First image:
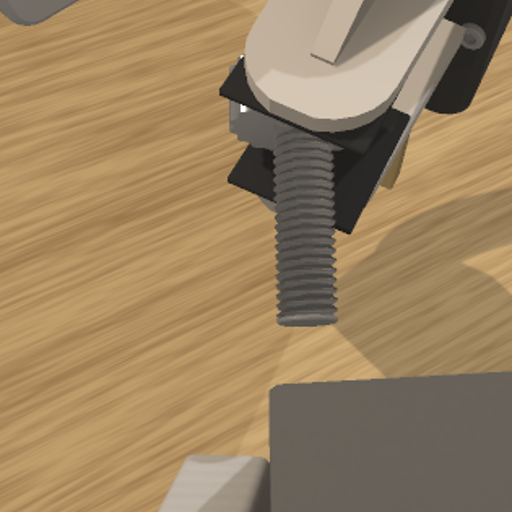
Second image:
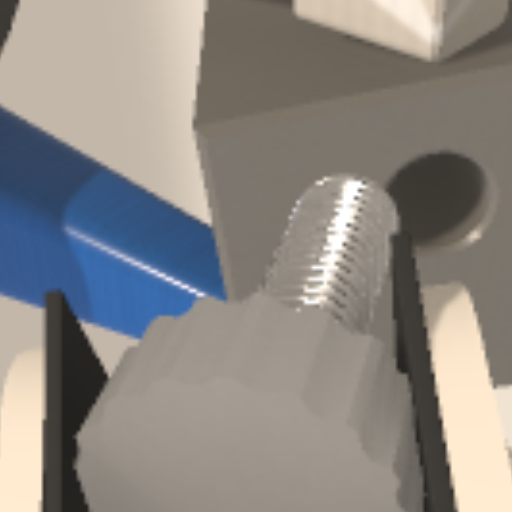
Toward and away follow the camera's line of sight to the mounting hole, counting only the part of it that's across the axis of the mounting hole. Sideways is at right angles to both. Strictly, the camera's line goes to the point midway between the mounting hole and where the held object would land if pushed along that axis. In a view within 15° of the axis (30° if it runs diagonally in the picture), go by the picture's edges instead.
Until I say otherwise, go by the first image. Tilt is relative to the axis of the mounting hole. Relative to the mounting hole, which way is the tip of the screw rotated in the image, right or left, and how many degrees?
Left, 2 degrees
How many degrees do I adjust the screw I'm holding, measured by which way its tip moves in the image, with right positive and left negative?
2°
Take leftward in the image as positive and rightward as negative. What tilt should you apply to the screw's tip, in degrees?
-2°
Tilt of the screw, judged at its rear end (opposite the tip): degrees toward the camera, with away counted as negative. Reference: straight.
14°
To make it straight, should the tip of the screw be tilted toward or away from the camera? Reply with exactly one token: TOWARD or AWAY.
TOWARD
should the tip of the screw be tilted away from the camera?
no
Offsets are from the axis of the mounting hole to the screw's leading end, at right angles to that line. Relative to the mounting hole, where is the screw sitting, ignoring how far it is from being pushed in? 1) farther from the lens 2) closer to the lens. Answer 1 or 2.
2
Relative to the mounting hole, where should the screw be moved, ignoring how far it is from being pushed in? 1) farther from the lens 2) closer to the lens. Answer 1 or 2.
1
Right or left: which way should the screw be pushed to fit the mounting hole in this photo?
It should be pushed to the right.
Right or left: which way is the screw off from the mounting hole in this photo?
It's off to the left.
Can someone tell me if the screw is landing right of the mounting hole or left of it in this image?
It's landing left of it.
